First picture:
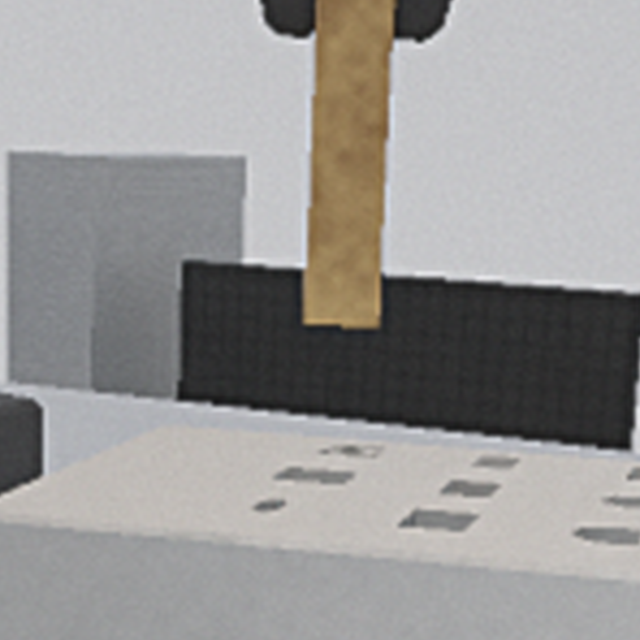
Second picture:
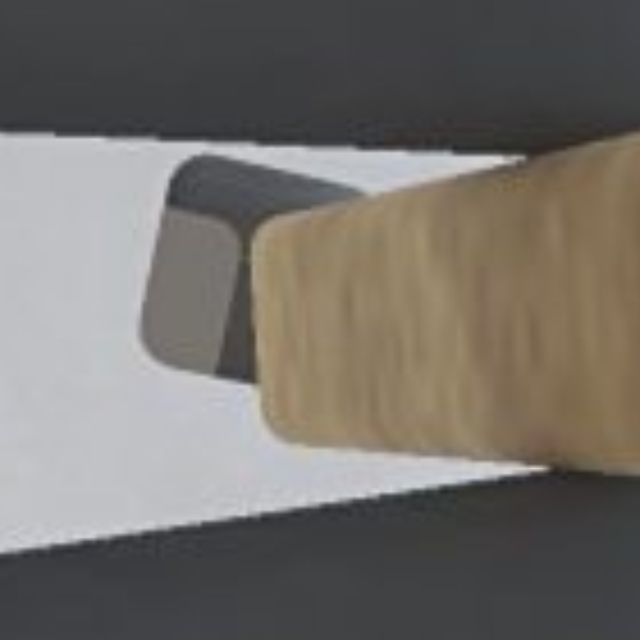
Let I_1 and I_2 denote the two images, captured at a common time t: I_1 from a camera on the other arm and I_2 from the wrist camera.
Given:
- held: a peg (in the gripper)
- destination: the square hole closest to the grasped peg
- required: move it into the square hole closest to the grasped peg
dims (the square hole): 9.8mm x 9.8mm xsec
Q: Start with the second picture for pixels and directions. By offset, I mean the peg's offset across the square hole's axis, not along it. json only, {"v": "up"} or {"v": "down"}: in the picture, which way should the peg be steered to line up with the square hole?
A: {"v": "up"}

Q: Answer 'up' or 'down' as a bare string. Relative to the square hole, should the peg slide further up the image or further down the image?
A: up

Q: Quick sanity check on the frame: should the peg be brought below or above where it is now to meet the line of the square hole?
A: Above

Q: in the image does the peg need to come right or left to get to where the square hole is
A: left

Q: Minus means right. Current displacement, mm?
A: -1.1 mm

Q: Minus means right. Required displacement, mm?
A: 1.1 mm

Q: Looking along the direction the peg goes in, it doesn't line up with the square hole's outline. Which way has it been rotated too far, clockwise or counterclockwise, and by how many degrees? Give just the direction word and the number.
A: counterclockwise 16

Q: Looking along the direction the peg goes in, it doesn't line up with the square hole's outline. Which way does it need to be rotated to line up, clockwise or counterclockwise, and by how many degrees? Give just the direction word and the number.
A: clockwise 16
